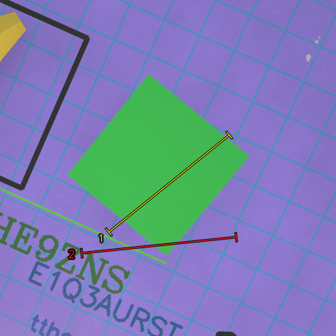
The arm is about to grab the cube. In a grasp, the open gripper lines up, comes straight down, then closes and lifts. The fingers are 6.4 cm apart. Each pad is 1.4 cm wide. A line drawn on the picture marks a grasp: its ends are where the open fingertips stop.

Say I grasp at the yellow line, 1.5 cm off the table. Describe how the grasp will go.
It's held firmly, and lifts cleanly.
